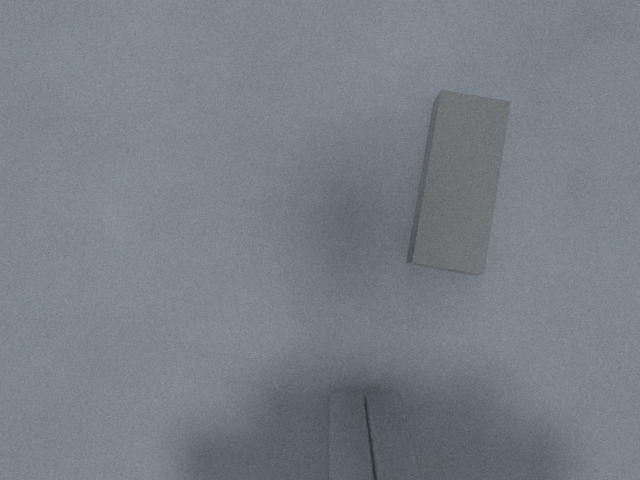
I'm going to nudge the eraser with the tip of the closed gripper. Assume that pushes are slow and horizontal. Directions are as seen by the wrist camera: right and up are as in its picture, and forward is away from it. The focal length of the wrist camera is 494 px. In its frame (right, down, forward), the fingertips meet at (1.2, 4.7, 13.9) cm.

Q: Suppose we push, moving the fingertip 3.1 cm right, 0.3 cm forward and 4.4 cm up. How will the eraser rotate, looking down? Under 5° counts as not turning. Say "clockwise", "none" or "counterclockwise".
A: counterclockwise
